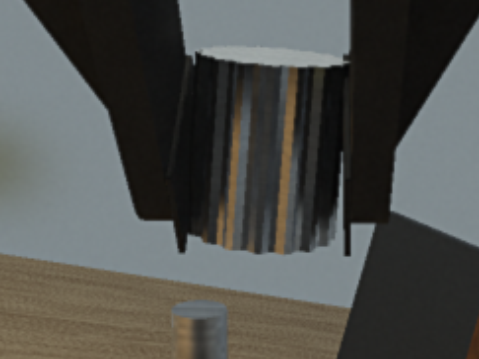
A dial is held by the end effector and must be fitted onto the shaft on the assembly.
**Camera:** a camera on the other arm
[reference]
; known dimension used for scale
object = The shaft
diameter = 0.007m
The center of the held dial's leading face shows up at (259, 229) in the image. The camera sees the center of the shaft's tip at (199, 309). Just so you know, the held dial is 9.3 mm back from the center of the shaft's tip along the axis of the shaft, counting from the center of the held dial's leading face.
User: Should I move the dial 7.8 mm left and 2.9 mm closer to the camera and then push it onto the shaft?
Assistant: Not yet. Tilt the dial's rear end 5° left and 3° farther from the camera, pivoting on its leading end. Then make that move, and push it straight on.

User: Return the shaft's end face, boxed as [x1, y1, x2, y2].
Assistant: [171, 300, 227, 318]

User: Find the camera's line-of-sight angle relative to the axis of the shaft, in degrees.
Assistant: 71

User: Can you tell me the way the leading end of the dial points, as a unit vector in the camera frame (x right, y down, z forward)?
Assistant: [-0.07, 0.99, 0.13]

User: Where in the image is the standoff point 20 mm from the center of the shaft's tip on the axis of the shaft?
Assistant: (197, 151)

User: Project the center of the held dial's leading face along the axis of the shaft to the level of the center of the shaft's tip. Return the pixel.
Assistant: (260, 300)

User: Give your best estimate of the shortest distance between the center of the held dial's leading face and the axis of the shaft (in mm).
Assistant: 8.3
